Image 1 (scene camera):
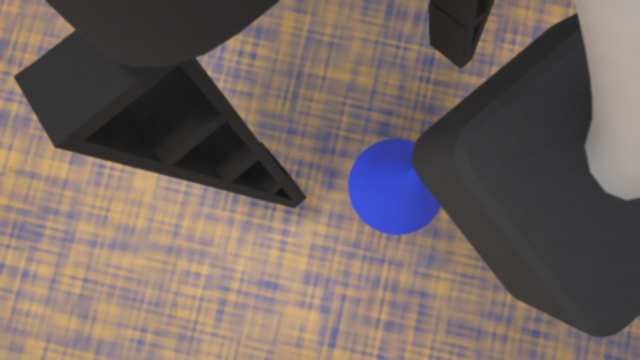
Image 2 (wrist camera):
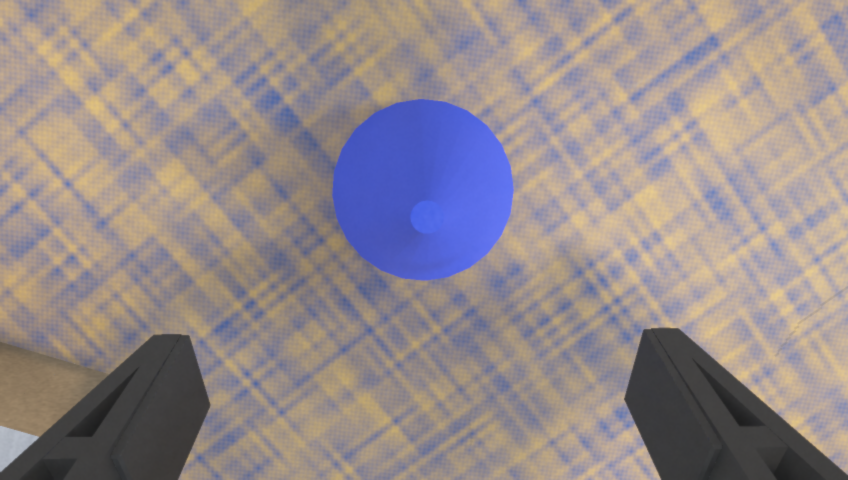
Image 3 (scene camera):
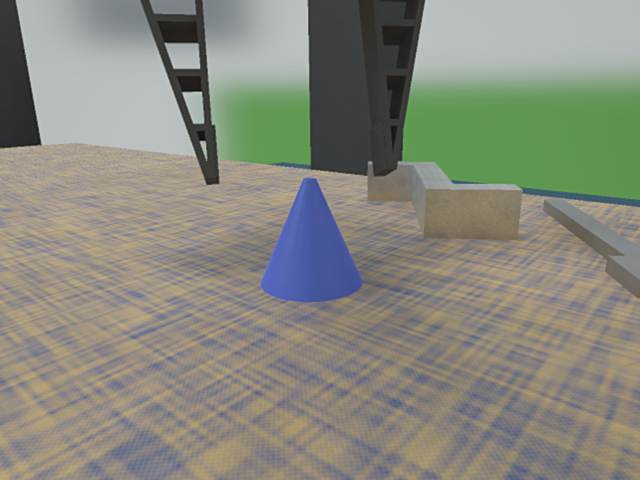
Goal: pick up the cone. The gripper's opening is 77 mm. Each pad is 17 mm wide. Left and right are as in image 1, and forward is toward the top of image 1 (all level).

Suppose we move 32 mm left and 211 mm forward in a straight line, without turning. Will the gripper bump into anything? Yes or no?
No
